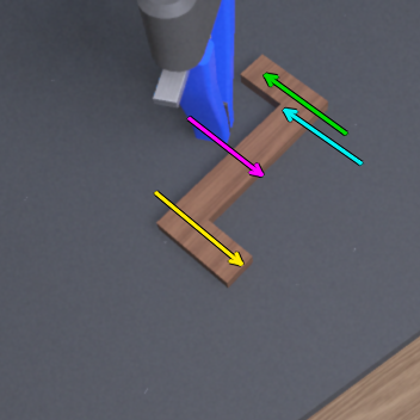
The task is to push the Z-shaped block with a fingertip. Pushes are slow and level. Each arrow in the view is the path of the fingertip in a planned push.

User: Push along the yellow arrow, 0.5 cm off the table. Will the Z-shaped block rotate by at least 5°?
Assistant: Yes
